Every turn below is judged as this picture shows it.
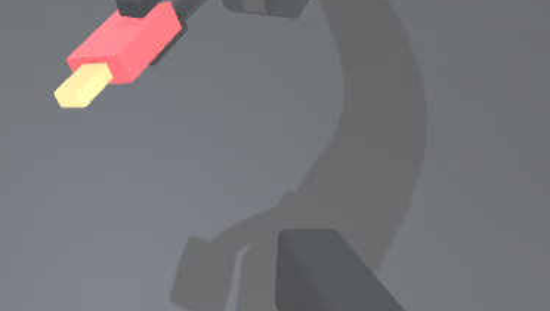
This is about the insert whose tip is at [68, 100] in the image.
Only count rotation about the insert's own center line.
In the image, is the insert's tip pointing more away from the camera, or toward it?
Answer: toward
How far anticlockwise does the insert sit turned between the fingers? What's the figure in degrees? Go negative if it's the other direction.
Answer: 13
